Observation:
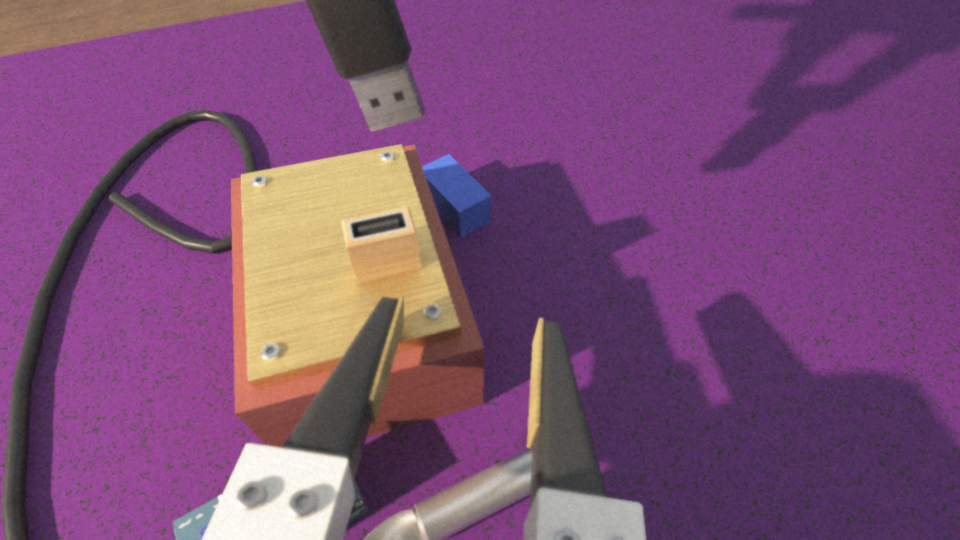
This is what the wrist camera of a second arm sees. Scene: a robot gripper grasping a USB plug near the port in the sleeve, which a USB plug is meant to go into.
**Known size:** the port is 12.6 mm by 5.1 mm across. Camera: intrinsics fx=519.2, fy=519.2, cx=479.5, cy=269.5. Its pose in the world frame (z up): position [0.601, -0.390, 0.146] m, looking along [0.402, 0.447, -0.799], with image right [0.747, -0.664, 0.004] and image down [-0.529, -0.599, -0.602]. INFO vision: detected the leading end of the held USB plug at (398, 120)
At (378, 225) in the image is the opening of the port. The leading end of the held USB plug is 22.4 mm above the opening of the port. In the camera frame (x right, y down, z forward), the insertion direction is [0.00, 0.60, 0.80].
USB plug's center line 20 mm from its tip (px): (360, 24)
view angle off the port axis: 43°
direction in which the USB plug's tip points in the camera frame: [0.27, 0.75, 0.61]
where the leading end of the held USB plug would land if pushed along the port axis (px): (409, 195)
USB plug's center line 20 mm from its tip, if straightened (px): (385, 30)
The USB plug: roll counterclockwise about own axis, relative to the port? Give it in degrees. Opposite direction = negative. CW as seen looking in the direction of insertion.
-16
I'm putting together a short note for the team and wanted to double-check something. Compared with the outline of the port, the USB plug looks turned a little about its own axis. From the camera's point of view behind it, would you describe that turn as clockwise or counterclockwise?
Clockwise
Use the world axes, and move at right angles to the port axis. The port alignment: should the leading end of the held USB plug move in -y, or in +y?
-y
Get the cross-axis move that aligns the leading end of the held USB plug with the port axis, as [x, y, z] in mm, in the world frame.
[-11.5, -3.1, 0.0]
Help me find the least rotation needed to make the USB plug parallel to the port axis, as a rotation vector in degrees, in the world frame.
[21, 3, 0]
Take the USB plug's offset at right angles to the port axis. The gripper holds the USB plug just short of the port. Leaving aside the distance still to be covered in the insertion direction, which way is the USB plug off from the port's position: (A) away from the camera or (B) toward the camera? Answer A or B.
A
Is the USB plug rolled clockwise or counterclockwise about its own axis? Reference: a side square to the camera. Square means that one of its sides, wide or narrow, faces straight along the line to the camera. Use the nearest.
clockwise
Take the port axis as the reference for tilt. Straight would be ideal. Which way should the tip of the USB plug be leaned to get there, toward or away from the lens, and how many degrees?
Away from the lens, 17°
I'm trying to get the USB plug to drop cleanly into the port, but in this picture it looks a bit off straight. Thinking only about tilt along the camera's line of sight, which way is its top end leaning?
Away from the camera
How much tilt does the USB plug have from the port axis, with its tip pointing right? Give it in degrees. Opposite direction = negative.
12
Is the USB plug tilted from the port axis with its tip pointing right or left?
right
